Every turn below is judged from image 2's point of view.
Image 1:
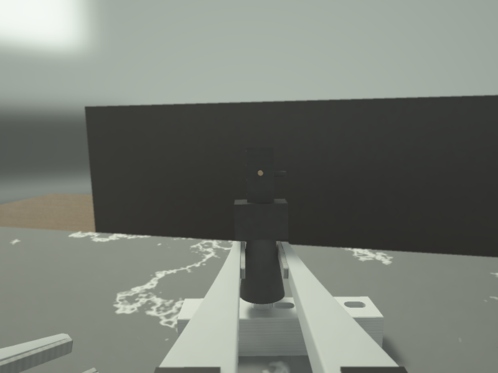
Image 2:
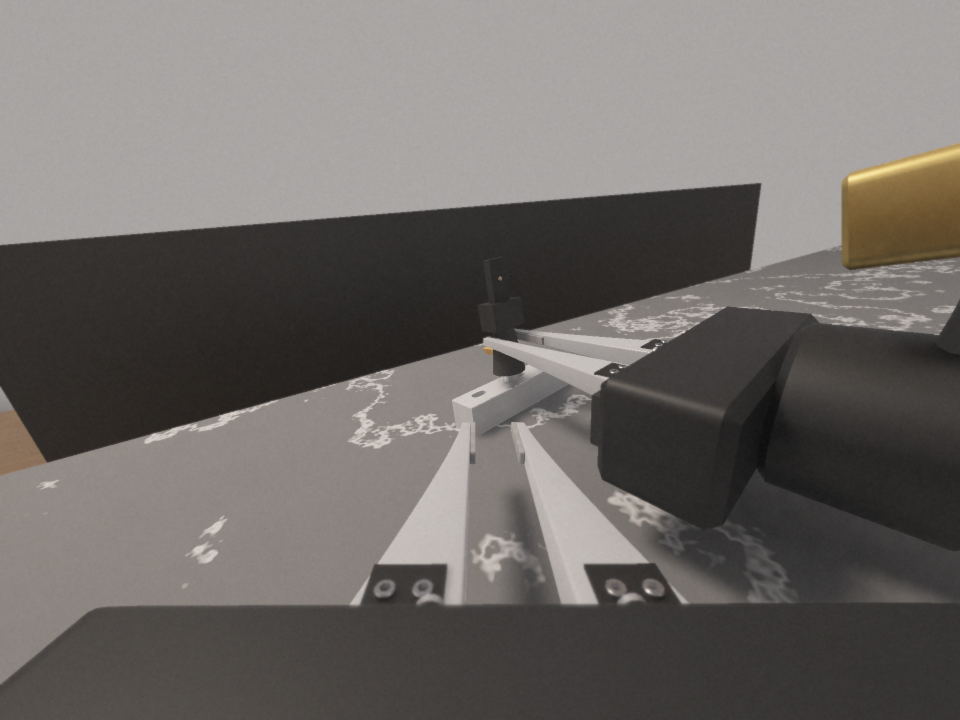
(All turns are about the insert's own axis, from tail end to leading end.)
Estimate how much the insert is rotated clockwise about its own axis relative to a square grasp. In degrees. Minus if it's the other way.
0.1
